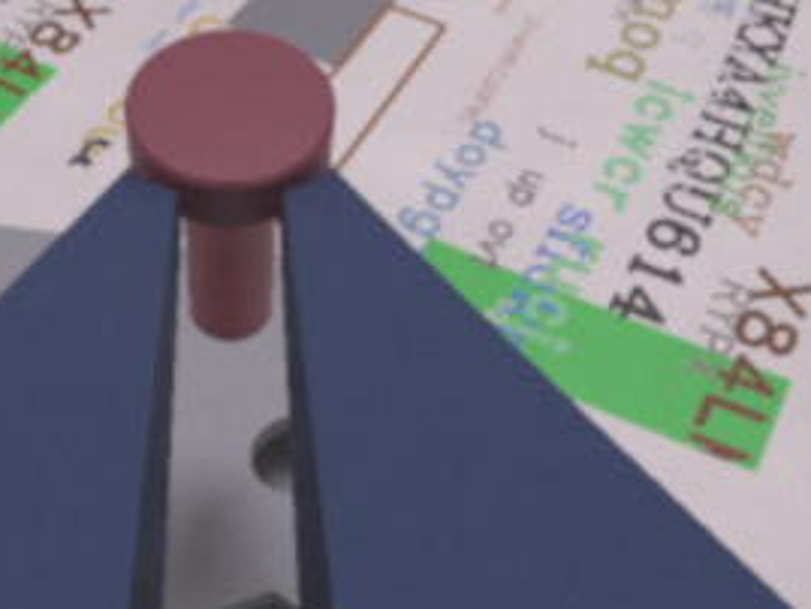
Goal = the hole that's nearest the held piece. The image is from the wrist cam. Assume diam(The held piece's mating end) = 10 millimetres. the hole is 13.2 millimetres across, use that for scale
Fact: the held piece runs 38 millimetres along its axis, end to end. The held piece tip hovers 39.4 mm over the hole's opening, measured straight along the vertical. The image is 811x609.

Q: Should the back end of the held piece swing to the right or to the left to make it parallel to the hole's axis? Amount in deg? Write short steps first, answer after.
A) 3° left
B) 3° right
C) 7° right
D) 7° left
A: Bottom at (230, 306)
30 mm back along its center line: (230, 150)
If it were straight, that would be at (210, 139)
The difference has a component of 18.3 px to the right
At about 9.9 px/mm, that's 18.3 / 9.9 = 1.8 mm
Its back end leans asin(1.8 / 30) = 3° that way, so its bottom points to the left
=> A

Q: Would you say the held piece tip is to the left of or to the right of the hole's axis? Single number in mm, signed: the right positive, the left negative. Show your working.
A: Bottom at (230, 306), hole at (296, 455)
Gap along the axis ≈ 39.4 mm
Pushed straight in, it lands at (248, 457)
Its miss has a component of 47.5 px to the left
Scale that way ≈ 7.02 px/mm
Offset = 47.5 / 7.02 = 6.8 mm
=> -6.8

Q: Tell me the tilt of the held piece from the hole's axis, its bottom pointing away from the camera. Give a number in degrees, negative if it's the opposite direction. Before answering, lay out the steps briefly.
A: Bottom at (230, 306)
30 mm back along its center line: (230, 150)
If it were straight, that would be at (210, 139)
The difference has a component of 12.4 px nearer to the camera
At about 7.29 px/mm, that's 12.4 / 7.29 = 1.7 mm
Its back end leans asin(1.7 / 30) = 3° that way, so its bottom points further from the camera
=> 3

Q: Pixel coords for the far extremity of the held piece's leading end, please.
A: (228, 271)

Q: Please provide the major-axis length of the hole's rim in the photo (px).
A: 92

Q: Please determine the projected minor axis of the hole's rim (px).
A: 78

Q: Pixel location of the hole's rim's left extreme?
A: (250, 459)

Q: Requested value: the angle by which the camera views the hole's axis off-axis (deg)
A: 28

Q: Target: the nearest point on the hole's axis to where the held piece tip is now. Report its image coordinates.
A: (287, 303)
